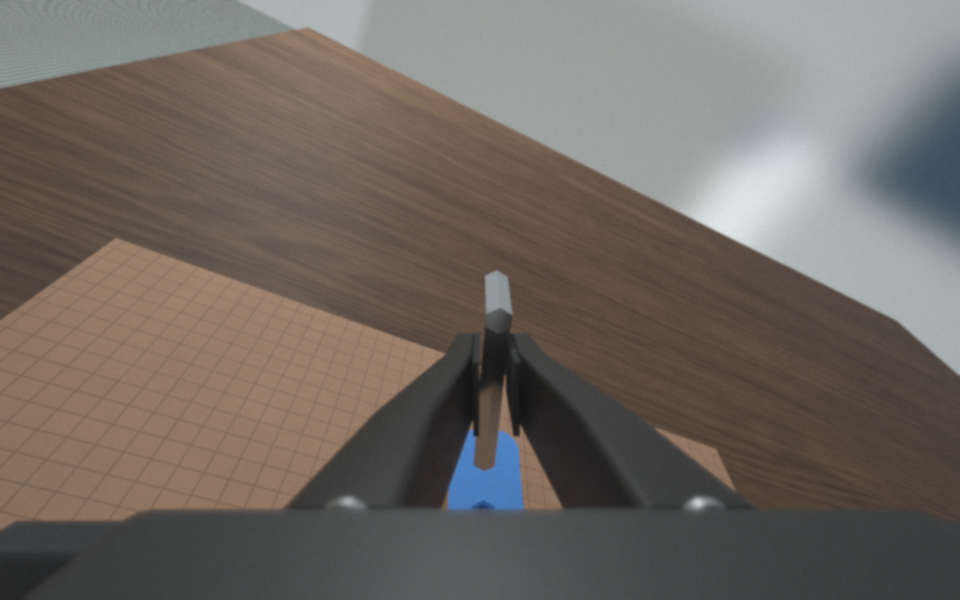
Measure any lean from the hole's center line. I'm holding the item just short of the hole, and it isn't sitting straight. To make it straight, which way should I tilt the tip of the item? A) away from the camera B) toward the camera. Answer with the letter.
A

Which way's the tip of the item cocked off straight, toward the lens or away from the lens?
Toward

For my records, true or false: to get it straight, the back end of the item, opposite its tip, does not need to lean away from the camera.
True

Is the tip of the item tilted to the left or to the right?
The tip is tilted to the left.
